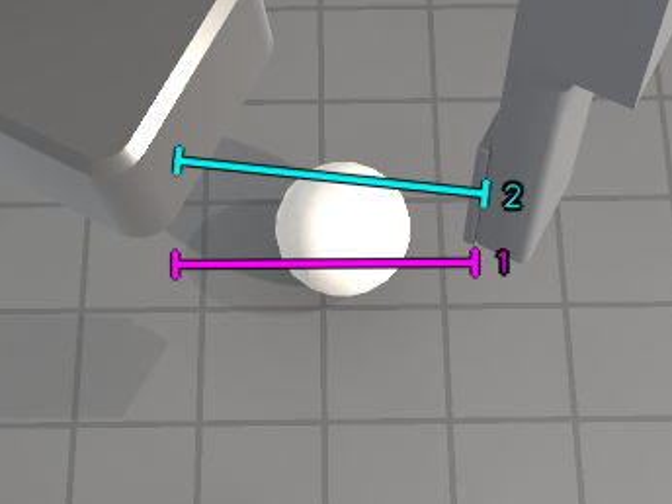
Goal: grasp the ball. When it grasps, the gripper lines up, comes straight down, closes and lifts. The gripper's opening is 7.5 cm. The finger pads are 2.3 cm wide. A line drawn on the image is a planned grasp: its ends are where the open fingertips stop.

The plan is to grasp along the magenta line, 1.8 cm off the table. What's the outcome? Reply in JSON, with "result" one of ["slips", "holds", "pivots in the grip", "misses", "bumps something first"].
{"result": "holds"}
